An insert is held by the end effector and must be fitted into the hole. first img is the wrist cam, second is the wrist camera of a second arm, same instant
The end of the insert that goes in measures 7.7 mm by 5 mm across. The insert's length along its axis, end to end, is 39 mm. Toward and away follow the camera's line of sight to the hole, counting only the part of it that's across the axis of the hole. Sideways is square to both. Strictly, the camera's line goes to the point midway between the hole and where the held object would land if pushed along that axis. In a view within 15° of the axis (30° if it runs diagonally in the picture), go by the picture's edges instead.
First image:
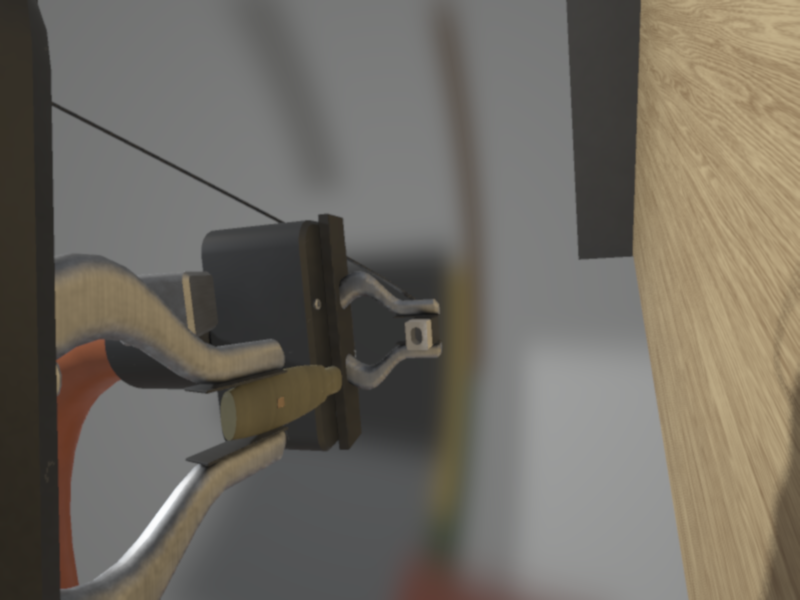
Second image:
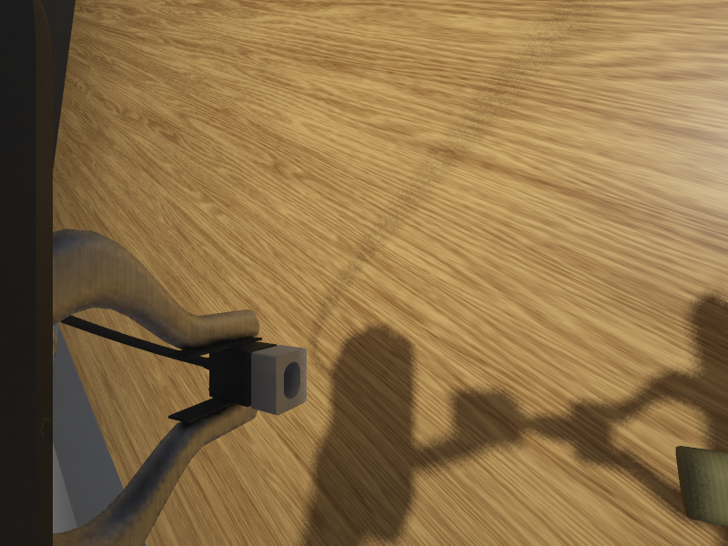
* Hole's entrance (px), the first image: (416, 336)
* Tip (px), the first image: (334, 379)
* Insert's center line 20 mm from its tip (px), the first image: (290, 394)
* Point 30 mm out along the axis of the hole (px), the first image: (393, 351)
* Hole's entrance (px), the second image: (292, 380)
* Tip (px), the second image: (681, 480)
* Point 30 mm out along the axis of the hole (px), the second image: (416, 405)
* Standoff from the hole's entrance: 65 mm
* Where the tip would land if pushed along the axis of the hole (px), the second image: (272, 388)
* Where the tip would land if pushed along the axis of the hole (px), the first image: (404, 336)

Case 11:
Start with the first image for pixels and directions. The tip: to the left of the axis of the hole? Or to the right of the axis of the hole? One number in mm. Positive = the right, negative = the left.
-6

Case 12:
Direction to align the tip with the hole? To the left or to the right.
Right

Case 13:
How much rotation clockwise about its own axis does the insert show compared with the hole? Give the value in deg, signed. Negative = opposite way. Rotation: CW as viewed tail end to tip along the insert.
1

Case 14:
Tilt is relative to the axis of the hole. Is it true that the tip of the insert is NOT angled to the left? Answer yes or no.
yes

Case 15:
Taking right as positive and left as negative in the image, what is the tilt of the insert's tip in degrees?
5°

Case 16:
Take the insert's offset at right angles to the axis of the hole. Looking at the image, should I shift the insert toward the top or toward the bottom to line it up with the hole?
Shift it toward the top of the image.

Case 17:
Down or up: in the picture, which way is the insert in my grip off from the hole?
down

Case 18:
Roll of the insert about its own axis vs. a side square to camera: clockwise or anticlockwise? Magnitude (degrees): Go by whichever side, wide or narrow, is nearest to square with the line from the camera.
20 deg clockwise

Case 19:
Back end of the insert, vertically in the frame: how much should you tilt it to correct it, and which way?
5°, down

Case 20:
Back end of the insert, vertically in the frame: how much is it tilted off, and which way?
5°, up
